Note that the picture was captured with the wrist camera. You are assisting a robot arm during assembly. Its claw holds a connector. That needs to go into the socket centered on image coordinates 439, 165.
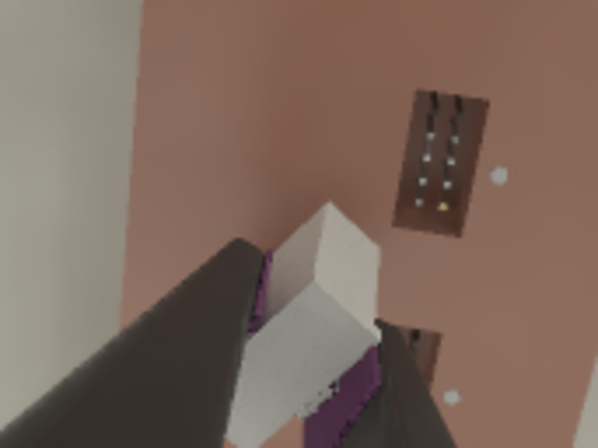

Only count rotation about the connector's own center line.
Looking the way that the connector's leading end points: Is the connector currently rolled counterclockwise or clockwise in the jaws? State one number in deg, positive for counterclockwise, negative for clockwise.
-13
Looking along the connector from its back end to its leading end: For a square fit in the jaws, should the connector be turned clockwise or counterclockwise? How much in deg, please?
counterclockwise, 13 degrees
